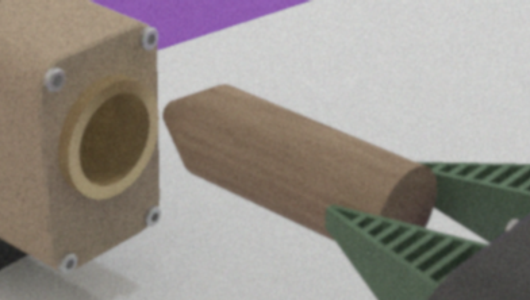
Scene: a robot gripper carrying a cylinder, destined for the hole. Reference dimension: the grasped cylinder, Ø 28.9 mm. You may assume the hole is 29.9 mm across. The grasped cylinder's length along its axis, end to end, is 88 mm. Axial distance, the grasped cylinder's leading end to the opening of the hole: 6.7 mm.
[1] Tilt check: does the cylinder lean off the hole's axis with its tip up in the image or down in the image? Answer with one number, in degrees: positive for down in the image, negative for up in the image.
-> +0.2
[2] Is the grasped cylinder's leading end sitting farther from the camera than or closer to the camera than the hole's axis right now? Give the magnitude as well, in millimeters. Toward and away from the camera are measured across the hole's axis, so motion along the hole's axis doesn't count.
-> 10.5 mm farther
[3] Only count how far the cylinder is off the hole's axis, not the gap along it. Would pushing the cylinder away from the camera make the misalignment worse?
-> Yes
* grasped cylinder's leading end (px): [170, 111]
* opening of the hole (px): [115, 140]
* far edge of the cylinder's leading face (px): [177, 115]
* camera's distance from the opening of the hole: 41.0 cm
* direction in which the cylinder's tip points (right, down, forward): [-0.74, -0.41, 0.54]
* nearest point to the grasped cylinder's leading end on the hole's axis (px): [130, 147]
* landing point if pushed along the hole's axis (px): [155, 104]
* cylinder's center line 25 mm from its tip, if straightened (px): [231, 139]
